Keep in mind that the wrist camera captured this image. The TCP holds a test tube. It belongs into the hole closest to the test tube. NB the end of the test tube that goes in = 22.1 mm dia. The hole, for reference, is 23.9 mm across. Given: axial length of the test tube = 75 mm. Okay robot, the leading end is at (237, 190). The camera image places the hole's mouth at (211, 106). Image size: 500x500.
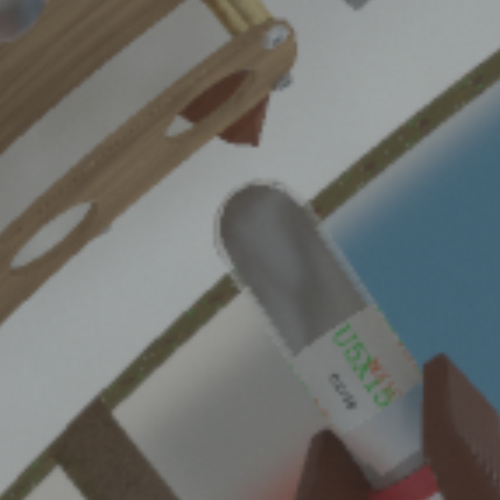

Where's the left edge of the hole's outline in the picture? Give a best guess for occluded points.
(166, 142)

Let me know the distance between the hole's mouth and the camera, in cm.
17.2 cm

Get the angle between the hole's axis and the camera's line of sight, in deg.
73.1 degrees

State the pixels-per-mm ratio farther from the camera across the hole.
1.3

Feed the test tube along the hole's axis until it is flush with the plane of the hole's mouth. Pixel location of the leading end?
(191, 132)

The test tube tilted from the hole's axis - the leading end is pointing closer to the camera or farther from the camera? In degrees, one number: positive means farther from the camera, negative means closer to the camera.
4.6

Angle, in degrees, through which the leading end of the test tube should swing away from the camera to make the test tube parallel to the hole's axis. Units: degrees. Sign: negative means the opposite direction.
-4.6

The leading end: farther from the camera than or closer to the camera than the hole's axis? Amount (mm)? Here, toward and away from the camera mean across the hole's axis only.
Can't tell exactly from this view: somewhere between 1.0 mm farther and 13.0 mm farther. A closer look or another angle would help.

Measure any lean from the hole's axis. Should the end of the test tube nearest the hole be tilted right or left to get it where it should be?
left
